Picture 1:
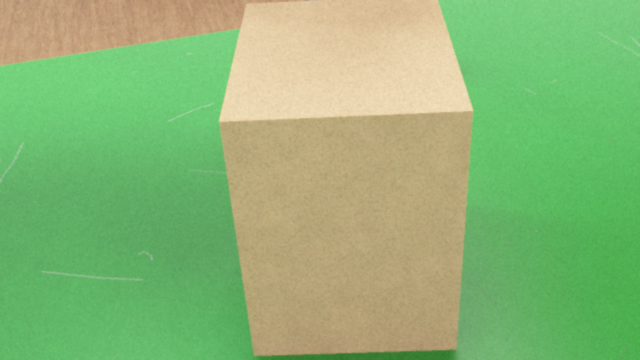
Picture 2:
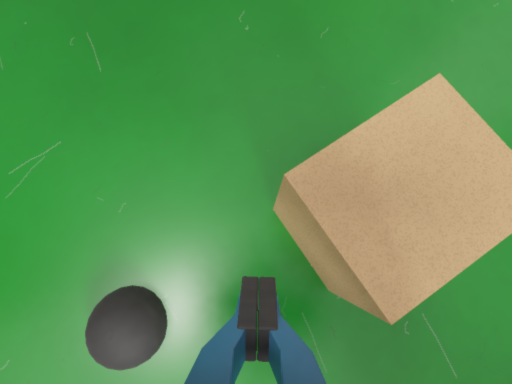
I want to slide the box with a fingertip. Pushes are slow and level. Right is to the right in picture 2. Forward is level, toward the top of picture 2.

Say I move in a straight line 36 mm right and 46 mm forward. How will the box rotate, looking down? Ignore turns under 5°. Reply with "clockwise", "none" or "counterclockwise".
clockwise

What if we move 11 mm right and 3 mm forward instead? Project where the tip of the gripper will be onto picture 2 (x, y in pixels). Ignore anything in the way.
[284, 283]

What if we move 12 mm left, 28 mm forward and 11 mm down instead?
[233, 227]
